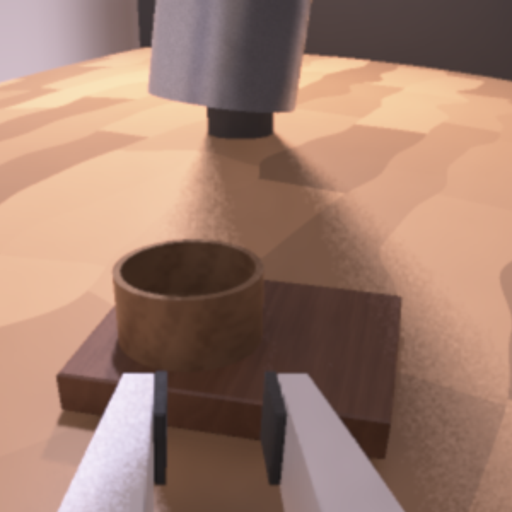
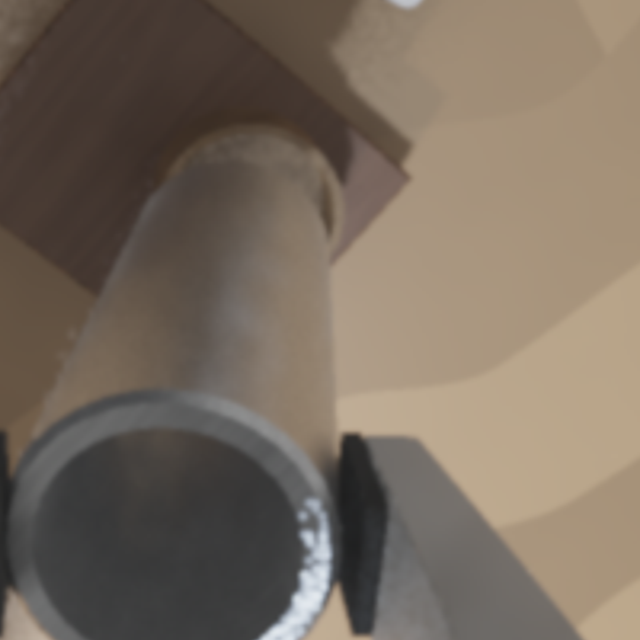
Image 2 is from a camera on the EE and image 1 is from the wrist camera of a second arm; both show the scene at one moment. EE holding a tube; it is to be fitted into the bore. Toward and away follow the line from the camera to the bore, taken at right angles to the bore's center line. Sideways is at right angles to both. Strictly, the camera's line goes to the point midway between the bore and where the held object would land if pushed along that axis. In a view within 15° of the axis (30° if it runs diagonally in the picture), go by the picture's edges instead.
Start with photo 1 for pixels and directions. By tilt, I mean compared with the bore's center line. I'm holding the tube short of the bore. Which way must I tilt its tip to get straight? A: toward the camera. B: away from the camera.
B

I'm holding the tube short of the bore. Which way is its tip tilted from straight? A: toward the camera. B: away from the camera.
A

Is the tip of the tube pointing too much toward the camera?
Yes

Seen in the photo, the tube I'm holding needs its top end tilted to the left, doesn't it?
Yes

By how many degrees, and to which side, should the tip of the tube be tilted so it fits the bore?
8° to the right

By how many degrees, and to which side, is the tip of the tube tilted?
8° to the left

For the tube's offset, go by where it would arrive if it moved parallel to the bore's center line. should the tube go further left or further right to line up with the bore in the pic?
further left
